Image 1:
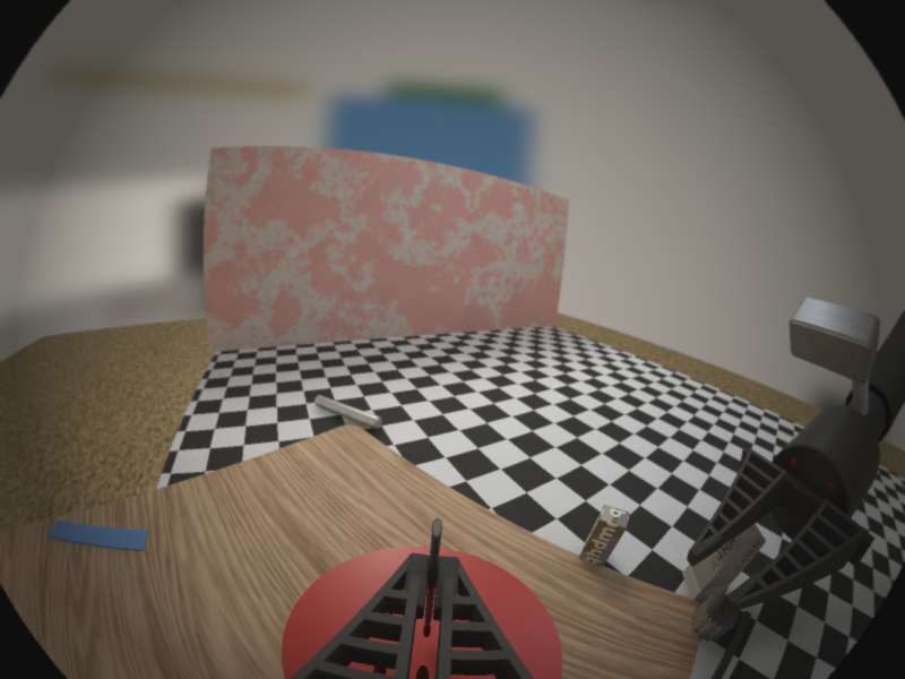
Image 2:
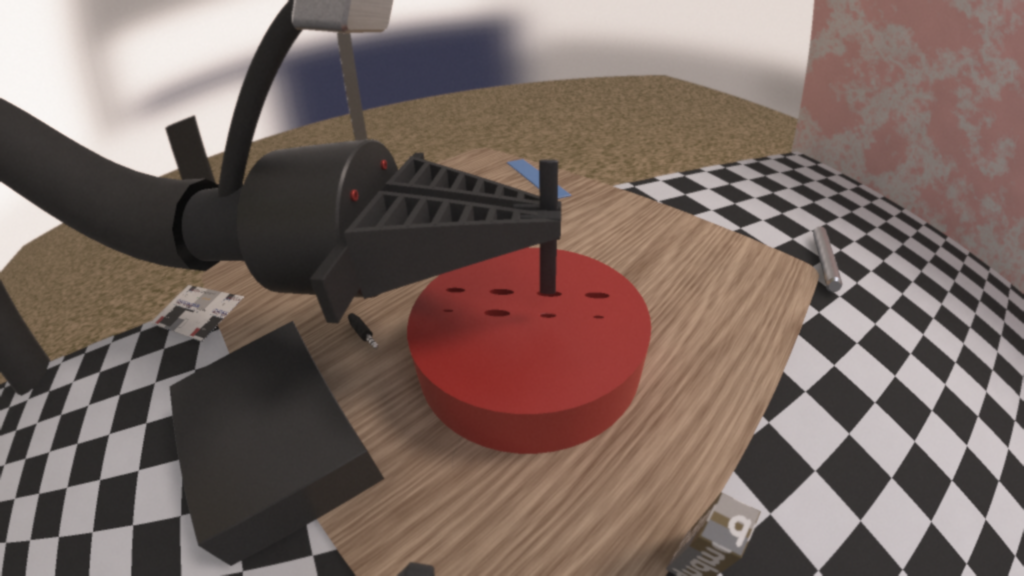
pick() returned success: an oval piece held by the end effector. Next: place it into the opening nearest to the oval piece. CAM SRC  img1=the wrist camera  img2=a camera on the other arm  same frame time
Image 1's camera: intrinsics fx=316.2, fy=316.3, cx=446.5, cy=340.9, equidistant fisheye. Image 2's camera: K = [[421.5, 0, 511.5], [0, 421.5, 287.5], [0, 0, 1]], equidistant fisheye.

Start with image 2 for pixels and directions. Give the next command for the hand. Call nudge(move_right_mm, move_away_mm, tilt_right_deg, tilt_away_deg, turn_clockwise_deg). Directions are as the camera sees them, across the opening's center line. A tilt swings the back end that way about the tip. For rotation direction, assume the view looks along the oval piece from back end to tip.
nudge(0.1, 0.0, 0, 0, 0)
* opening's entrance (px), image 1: (427,629)
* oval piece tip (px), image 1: (428,619)
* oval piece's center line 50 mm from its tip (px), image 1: (433,560)
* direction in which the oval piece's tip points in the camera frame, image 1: [-0.08, 0.96, 0.28]
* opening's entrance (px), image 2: (547,315)
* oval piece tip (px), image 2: (547,292)
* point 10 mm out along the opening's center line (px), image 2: (547,300)
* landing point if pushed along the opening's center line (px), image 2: (547,315)
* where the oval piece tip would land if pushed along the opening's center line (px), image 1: (427,629)
